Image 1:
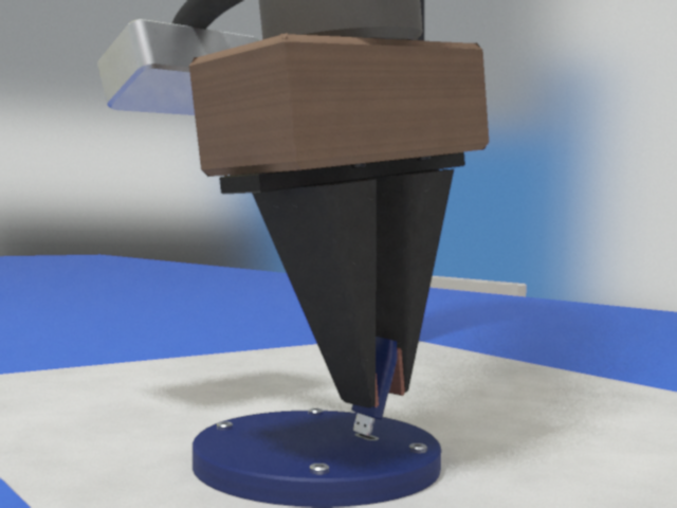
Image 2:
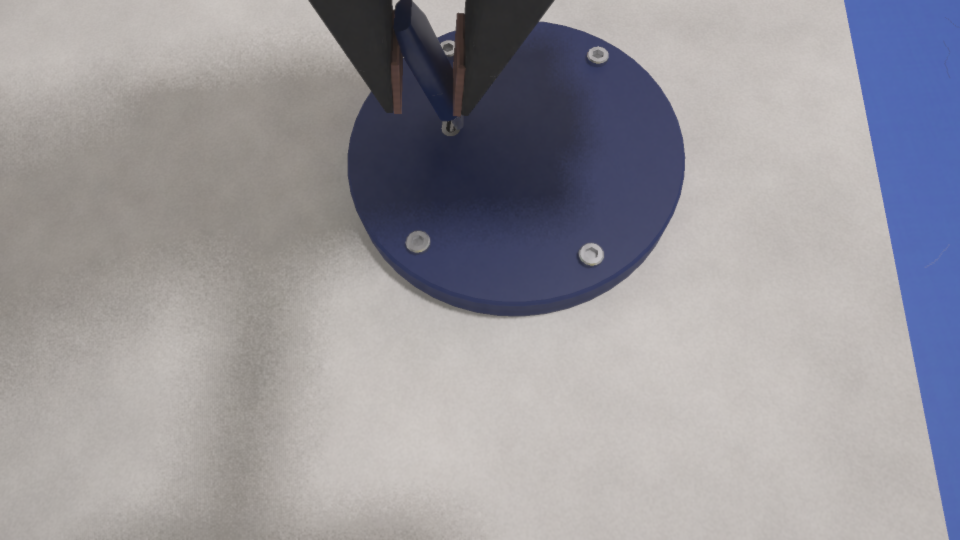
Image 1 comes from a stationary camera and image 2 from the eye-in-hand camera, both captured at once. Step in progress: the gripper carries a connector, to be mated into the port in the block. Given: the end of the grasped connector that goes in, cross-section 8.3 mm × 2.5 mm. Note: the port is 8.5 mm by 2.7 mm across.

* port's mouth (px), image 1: [366, 436]
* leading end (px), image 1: [361, 433]
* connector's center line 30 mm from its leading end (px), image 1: [381, 355]
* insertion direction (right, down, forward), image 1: [-0.02, 1.00, 0.04]
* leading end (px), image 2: [459, 118]
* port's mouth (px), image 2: [452, 119]
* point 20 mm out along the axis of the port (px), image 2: [444, 68]
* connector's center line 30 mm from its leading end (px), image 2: [414, 35]
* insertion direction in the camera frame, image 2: [0.05, 0.38, 0.92]
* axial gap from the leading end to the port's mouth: 1 mm
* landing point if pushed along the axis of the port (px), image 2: [459, 121]
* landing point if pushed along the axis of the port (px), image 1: [361, 437]

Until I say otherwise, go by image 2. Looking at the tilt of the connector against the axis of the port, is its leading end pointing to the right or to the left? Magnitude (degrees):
right, 15°

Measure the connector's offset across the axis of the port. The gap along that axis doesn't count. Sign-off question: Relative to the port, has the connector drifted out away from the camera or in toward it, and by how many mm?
In toward the camera, 1 mm

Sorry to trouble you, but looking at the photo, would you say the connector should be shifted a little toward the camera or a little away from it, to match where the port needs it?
away

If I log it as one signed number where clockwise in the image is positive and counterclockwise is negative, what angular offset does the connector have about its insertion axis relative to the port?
-7°

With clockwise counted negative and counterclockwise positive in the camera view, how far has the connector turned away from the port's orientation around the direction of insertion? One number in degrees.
+7°

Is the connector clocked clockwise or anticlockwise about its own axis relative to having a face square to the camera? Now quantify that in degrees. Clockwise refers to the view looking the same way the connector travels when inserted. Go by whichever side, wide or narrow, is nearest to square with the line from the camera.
clockwise, 22°

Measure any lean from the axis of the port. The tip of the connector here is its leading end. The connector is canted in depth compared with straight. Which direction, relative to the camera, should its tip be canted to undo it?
Away from the camera

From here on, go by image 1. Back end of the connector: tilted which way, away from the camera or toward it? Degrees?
Away from the camera, 9°

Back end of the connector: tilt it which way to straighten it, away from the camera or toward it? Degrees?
Toward the camera, 9°

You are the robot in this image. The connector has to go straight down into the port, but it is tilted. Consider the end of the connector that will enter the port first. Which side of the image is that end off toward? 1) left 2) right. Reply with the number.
1

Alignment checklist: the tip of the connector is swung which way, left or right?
left
